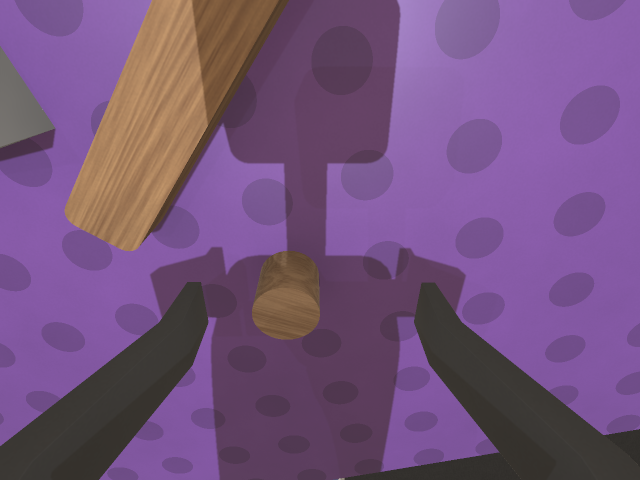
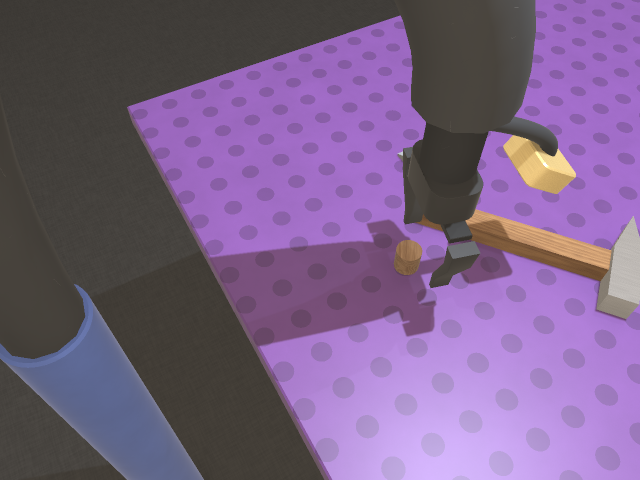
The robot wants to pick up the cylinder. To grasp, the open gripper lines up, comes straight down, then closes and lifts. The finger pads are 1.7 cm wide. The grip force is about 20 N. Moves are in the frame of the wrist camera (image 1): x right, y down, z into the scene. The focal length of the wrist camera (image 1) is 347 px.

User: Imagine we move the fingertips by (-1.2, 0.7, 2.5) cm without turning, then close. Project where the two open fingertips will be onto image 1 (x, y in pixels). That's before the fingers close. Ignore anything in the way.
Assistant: (194, 310) and (370, 310)

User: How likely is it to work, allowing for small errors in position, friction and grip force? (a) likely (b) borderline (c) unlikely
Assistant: a

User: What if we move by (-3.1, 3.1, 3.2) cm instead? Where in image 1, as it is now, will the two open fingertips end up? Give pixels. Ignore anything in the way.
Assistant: (158, 362) and (325, 361)

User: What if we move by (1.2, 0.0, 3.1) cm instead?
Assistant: (258, 289) and (425, 290)
